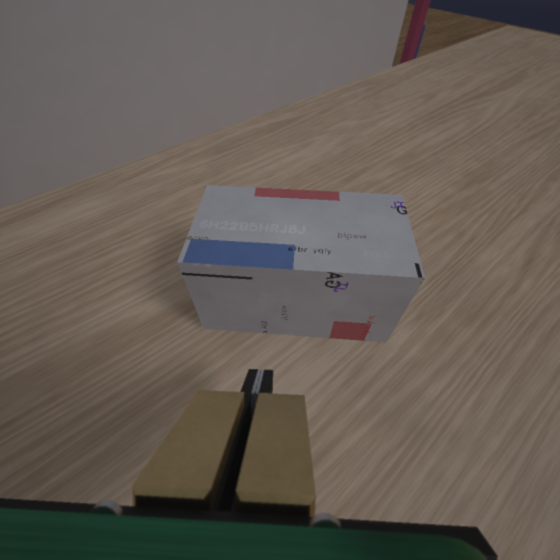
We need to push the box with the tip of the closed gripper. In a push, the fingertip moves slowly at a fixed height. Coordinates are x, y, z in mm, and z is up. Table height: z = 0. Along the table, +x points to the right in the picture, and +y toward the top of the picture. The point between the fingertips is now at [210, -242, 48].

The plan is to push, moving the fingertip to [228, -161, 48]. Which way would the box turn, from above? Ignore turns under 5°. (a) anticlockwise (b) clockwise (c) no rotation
c

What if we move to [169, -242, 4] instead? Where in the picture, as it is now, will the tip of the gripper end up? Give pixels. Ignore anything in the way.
[188, 417]

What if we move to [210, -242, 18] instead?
[263, 410]

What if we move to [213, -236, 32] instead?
[269, 387]

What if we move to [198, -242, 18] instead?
[240, 409]
